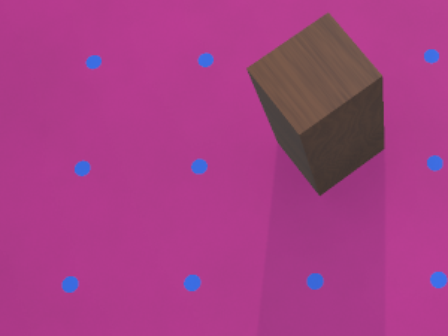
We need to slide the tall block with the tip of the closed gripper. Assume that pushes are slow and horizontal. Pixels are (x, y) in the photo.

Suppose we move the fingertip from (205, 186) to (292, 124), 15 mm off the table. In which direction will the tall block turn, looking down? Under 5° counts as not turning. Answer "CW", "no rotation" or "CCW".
CW
